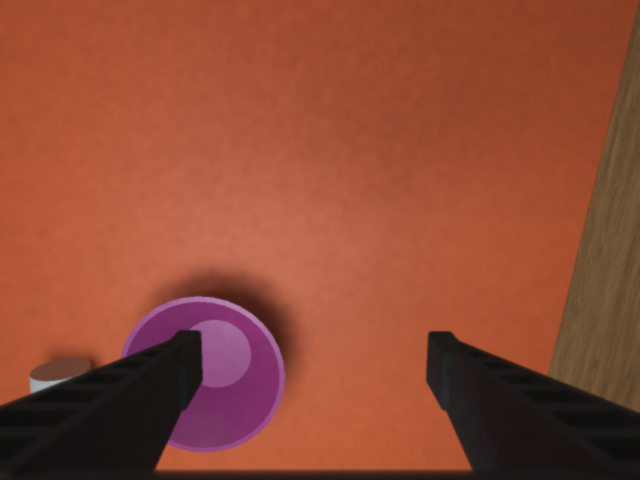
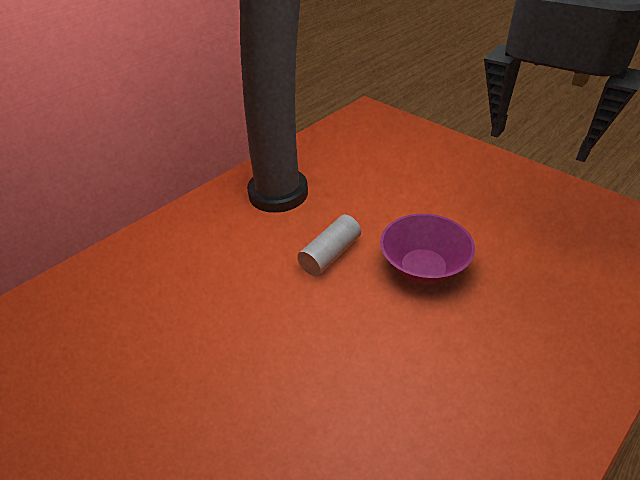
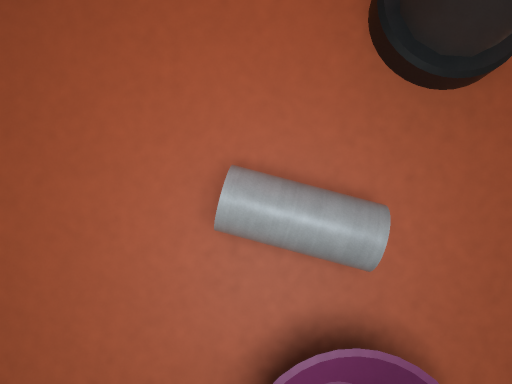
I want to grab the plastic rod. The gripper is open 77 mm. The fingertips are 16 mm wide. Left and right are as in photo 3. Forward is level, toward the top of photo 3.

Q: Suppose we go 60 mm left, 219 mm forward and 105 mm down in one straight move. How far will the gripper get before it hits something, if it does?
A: All the way
